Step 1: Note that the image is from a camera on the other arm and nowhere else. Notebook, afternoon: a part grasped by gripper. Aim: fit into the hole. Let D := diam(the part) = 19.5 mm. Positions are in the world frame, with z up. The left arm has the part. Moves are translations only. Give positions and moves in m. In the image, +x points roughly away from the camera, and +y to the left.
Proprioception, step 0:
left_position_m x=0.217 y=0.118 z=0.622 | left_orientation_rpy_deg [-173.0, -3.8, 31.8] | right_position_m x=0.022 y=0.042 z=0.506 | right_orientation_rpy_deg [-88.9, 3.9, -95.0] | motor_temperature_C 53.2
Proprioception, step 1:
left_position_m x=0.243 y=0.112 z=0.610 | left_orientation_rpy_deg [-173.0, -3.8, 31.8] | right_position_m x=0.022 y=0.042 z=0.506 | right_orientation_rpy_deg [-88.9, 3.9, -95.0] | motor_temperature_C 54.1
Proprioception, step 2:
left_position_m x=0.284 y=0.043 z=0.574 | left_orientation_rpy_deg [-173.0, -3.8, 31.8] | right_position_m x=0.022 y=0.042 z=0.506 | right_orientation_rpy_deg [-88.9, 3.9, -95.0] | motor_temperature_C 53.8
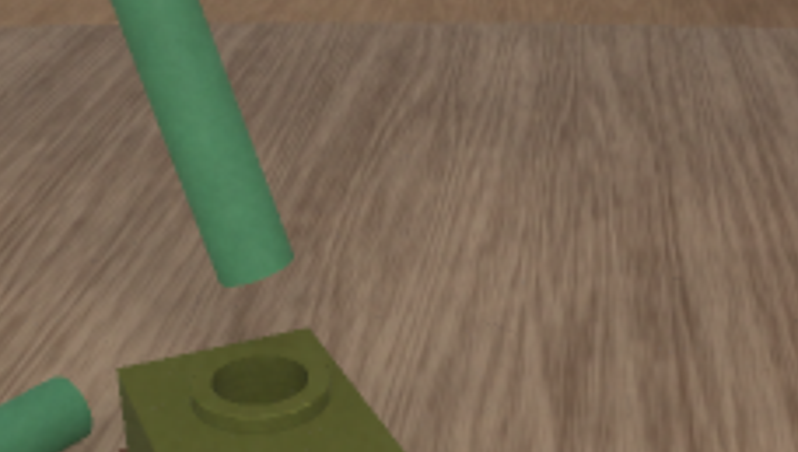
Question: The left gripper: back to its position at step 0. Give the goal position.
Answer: x=0.217 y=0.118 z=0.622
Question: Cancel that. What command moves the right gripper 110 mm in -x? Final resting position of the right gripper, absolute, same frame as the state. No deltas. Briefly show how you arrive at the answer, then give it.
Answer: Now at x=0.022 y=0.042 z=0.506
Move by x=-0.110 y=0.000 z=0.000
x: 0.022 - 0.110 = -0.088
y: 0.042 + 0.000 = 0.042
z: 0.506 + 0.000 = 0.506
Answer: x=-0.088 y=0.042 z=0.506
